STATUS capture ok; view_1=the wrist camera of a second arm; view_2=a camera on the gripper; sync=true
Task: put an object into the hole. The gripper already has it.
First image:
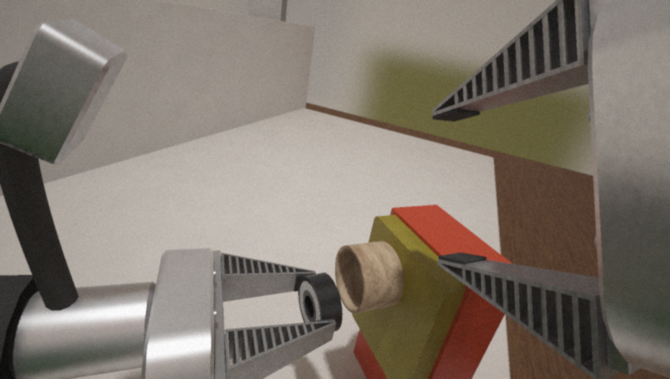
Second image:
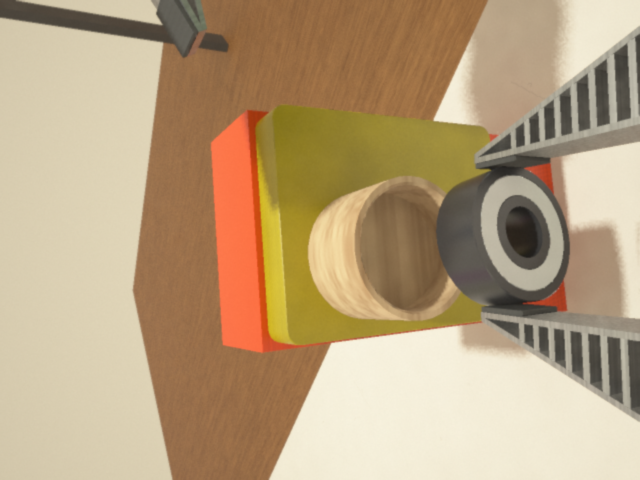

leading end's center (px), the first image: x=328, y=301
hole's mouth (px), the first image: x=348, y=278
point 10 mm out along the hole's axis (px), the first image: x=335, y=280
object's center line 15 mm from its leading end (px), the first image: x=309, y=306
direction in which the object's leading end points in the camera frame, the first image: [0.88, -0.08, 0.47]
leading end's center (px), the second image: x=486, y=241
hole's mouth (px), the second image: x=415, y=247
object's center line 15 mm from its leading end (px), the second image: x=524, y=231
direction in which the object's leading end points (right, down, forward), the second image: [-0.48, 0.19, 0.86]
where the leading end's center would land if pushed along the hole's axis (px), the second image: x=458, y=245
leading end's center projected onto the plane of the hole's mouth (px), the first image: x=344, y=298
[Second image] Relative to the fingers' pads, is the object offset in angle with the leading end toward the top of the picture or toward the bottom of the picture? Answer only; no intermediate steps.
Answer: down
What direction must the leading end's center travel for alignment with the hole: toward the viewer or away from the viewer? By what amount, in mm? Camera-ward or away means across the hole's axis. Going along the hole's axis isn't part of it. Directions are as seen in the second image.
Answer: toward, 18.2 mm
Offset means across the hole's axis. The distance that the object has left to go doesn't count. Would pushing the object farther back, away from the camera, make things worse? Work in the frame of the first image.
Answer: Yes
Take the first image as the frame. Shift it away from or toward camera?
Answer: Toward
